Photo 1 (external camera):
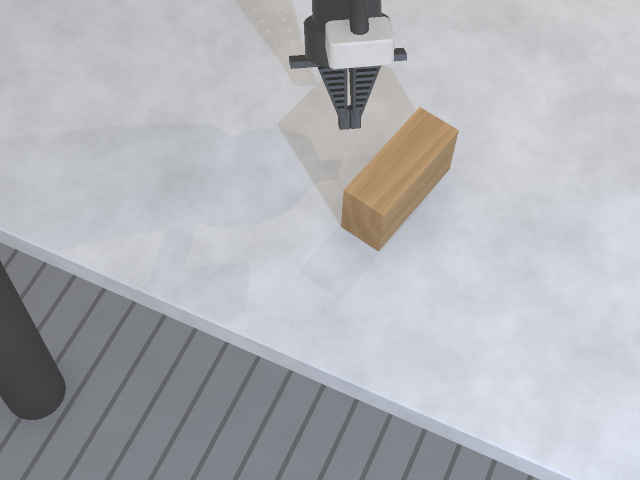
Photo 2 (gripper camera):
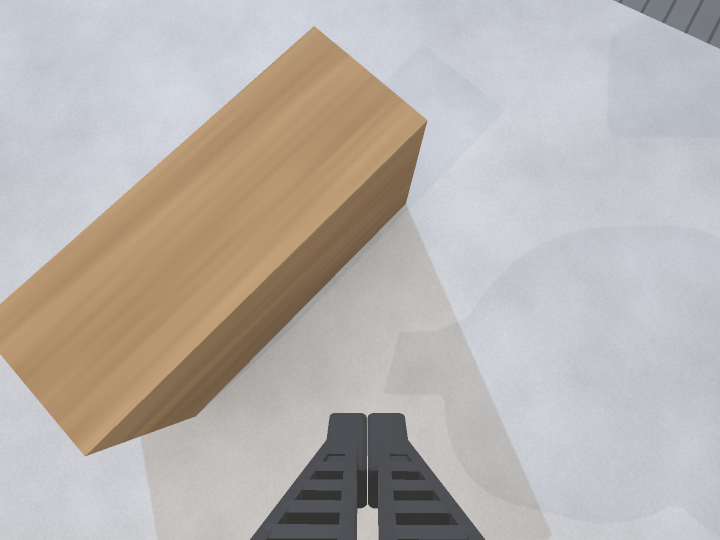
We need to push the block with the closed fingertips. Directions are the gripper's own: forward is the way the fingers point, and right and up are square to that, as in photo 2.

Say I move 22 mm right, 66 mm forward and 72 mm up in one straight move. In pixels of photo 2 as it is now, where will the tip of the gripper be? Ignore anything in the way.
[429, 125]

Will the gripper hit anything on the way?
Yes.

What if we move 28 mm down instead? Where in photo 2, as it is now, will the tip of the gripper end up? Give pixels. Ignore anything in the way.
[367, 515]

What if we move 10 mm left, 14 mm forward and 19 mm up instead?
[330, 335]

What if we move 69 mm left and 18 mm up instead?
[73, 365]

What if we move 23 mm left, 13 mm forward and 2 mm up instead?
[284, 393]
